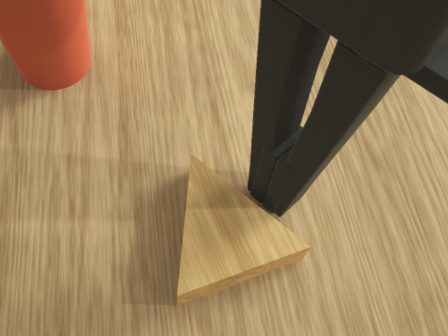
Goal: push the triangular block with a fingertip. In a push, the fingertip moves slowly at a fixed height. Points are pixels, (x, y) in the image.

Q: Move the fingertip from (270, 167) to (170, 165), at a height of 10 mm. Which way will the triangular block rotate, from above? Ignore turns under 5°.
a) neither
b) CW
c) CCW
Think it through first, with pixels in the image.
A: In the image, it goes mostly left.
The center of mass is at (224, 235).
The push's line passes above the center of mass.
Pushing left, above the center of mass, turns it counterclockwise.
Answer: c
